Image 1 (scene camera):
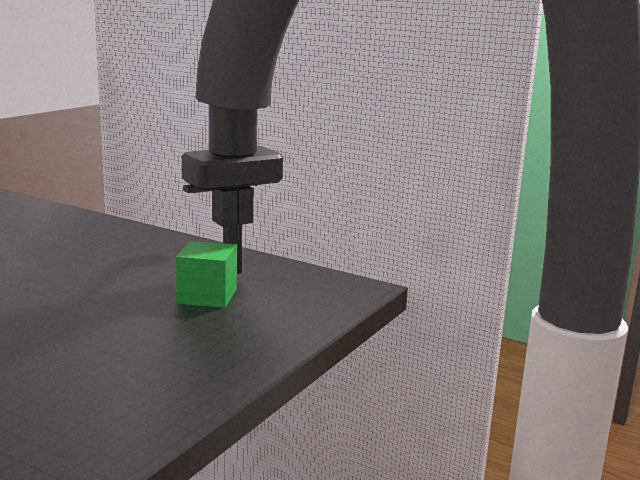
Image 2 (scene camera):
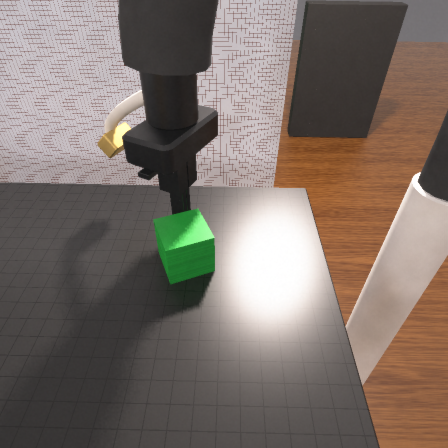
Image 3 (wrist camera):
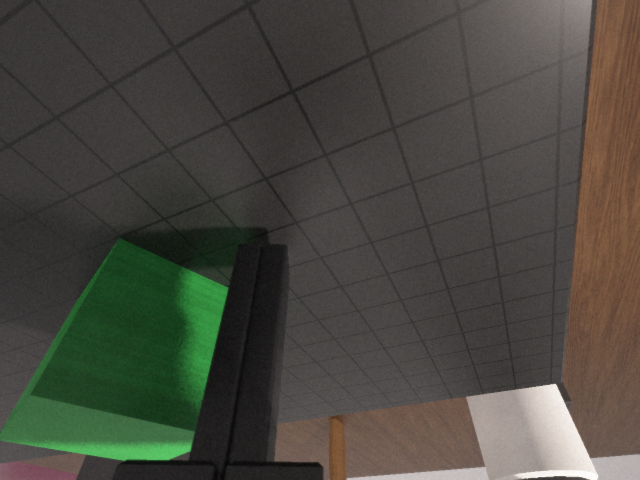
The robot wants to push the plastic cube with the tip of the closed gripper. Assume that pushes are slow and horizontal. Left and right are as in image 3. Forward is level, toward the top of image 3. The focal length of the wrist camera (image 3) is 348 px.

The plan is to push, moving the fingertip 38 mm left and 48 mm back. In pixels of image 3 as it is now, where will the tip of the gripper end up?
(188, 335)

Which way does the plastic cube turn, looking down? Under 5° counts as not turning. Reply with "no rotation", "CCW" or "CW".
CW
